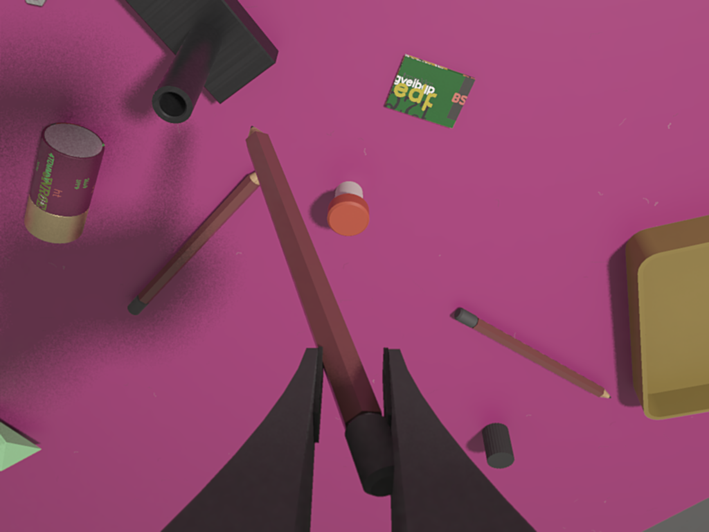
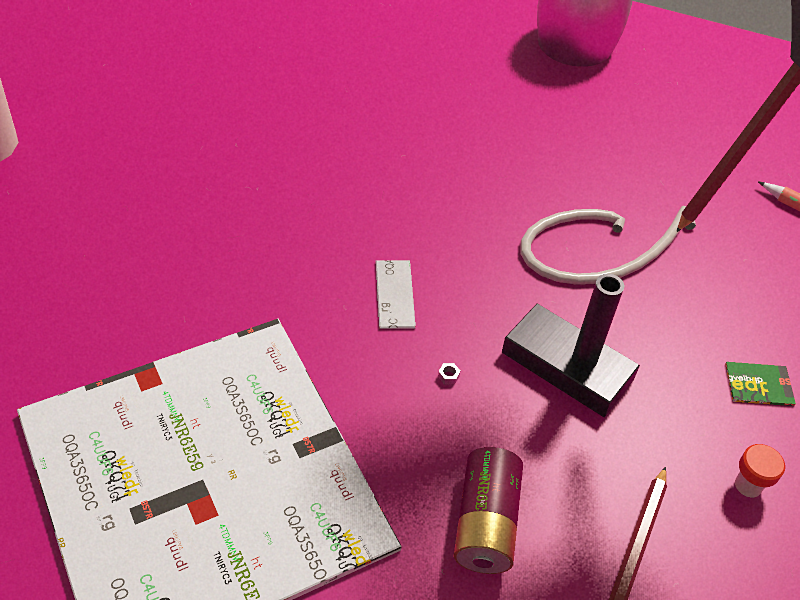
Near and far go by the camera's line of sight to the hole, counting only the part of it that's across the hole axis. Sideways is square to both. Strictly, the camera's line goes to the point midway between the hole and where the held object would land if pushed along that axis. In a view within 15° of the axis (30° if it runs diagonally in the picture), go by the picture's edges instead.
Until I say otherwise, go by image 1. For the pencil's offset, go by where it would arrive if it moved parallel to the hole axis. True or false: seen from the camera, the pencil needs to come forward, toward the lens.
False
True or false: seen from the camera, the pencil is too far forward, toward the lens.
True
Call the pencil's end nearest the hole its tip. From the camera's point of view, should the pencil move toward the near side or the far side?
Toward the far side.
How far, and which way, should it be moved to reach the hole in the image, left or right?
24.1 mm left
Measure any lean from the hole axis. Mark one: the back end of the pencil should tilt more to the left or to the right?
left
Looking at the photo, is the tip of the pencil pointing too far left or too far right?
It's pointing too far left.
